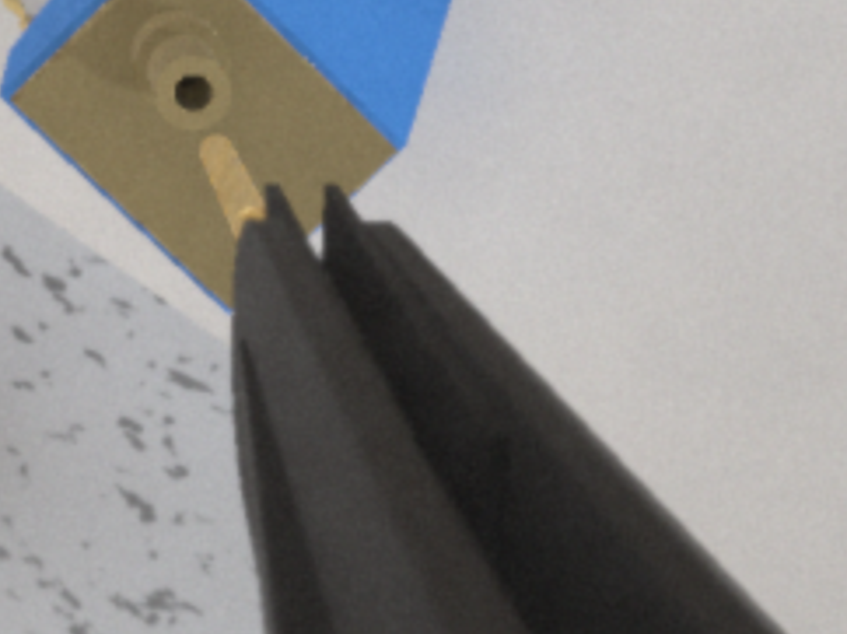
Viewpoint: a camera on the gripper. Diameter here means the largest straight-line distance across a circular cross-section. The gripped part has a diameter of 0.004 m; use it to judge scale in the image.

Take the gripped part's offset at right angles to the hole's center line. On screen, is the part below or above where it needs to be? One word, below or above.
below
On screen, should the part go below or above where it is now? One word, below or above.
above
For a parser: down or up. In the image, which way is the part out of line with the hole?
down
